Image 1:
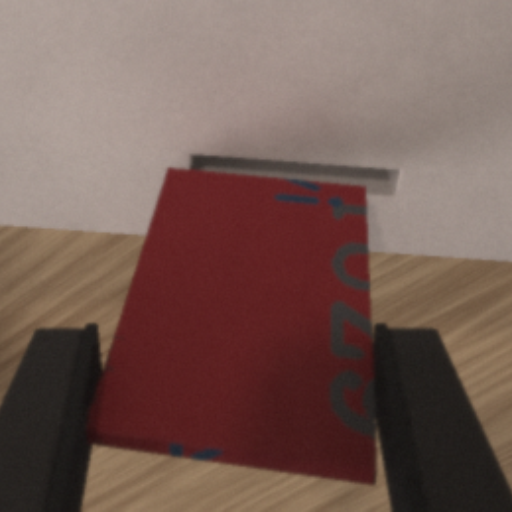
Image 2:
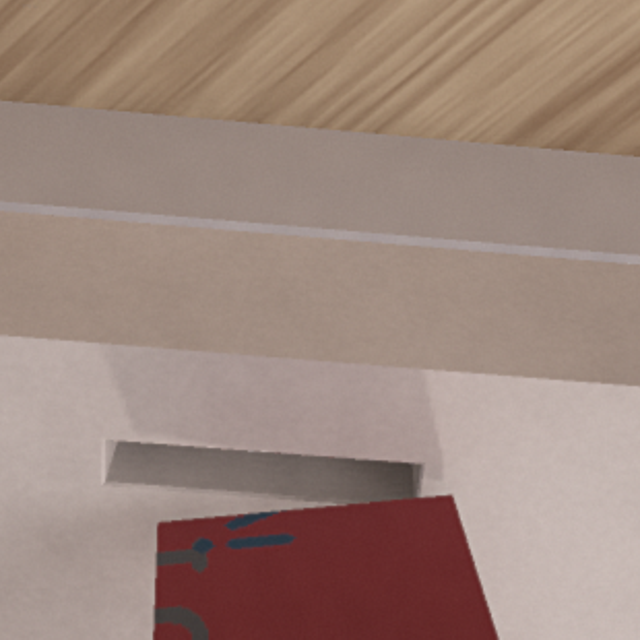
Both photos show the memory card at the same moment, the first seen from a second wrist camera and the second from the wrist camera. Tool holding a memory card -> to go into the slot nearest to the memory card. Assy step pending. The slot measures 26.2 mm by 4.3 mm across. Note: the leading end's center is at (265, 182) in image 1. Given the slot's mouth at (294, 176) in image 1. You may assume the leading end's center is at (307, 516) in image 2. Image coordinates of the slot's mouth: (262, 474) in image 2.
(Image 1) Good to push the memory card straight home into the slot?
No. Swing the memory card's back end 8 degrees right, pivoting on its leading end. Roll it 5 degrees clockwise, as seen from its back end. Shift the memory card 3.7 mm right and 2.1 mm to the far side. Then slide it straight in.
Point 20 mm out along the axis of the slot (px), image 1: (309, 318)
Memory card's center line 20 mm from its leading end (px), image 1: (245, 327)
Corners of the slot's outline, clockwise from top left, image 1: (192, 155), (400, 171), (394, 197), (189, 182)
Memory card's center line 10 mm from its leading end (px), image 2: (320, 612)
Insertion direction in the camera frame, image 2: [0.00, -0.38, 0.92]
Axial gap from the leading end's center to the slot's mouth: 2.9 mm
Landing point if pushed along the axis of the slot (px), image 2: (308, 492)
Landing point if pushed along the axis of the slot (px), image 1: (264, 165)
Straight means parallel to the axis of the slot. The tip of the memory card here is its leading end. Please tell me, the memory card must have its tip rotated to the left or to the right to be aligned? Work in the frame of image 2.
To the right.
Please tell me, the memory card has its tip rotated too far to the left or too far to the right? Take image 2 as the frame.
Too far to the left.
